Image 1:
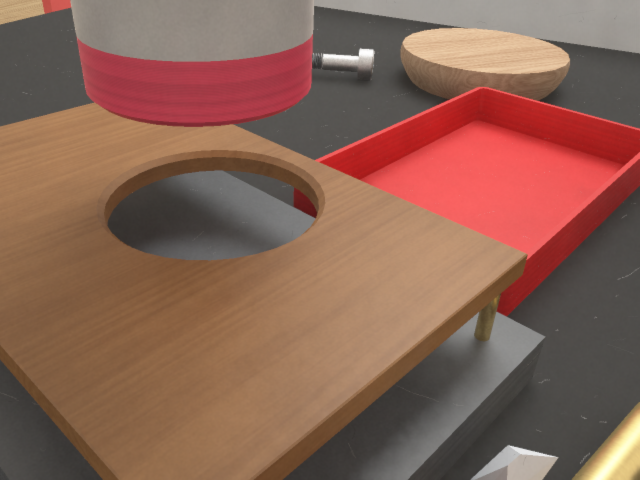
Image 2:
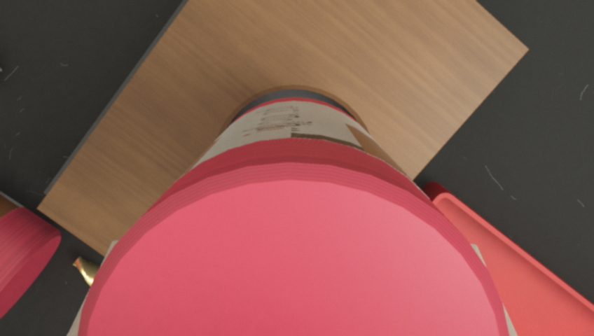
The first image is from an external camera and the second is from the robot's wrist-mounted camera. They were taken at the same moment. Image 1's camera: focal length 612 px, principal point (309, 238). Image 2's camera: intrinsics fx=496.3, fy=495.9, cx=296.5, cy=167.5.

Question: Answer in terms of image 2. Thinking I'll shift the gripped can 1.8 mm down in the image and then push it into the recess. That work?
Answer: Yes. It's already straight, so go ahead.
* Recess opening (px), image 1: (213, 196)
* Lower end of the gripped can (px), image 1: (201, 87)
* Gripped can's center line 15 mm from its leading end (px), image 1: (198, 36)
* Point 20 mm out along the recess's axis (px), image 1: (210, 140)
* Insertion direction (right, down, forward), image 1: [-0.03, 0.84, 0.54]
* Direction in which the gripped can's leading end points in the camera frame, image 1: [-0.03, 0.84, 0.54]
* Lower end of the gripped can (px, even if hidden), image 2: (295, 184)
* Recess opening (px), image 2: (294, 167)
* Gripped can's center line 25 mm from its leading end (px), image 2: (295, 203)
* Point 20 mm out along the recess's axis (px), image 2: (293, 178)
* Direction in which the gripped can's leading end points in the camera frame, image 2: [0.00, -0.22, 0.98]
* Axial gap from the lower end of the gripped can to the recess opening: 36.6 mm
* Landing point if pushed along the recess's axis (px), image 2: (295, 163)
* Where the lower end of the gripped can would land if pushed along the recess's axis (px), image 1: (208, 195)

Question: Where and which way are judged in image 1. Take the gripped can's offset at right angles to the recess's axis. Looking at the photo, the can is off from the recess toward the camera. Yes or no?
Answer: No
